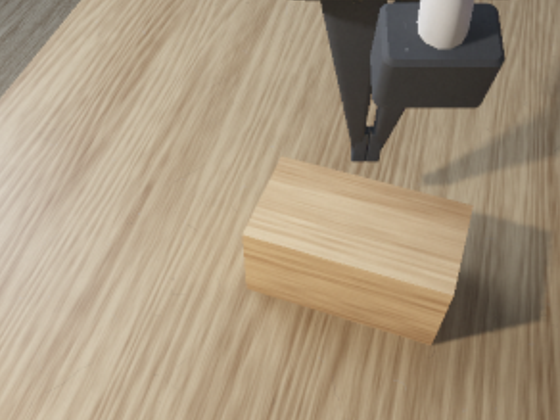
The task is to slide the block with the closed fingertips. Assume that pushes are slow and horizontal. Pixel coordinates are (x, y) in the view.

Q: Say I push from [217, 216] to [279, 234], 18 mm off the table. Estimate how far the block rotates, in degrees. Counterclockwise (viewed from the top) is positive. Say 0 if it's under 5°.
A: 0
